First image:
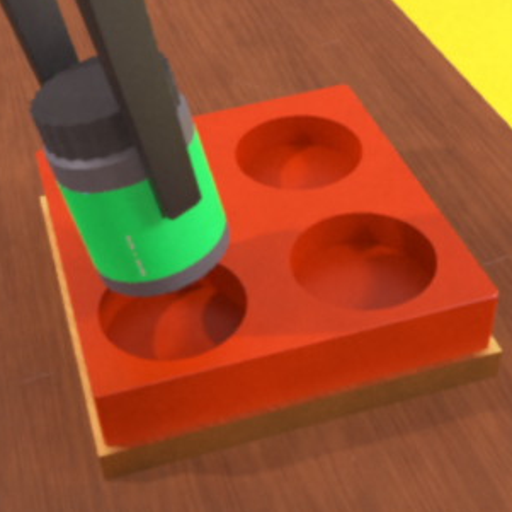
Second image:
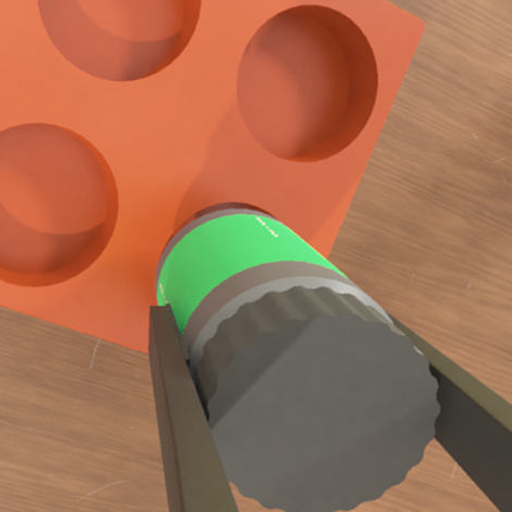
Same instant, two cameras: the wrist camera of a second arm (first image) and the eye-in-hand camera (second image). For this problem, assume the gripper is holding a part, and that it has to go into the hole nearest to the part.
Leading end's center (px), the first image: (165, 254)
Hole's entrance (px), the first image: (172, 305)
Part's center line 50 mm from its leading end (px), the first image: (116, 130)
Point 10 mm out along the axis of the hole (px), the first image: (169, 283)
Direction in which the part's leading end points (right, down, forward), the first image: [0.28, 0.76, 0.59]
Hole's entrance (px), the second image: (228, 277)
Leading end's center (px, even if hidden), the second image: (229, 279)
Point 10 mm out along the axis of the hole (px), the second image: (242, 286)
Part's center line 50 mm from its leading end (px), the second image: (290, 372)
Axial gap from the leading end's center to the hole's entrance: 15.8 mm
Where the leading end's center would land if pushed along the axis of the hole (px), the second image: (208, 266)
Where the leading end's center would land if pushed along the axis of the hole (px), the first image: (170, 288)

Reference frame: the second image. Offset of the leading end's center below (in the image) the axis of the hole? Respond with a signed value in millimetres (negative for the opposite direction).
-4.3

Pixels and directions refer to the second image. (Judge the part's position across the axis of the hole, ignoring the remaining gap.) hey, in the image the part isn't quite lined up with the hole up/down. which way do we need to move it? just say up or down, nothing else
down

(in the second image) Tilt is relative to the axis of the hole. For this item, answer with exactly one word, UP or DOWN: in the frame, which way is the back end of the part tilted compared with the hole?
DOWN

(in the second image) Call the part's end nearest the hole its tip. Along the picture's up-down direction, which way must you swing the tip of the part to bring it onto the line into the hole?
Downward
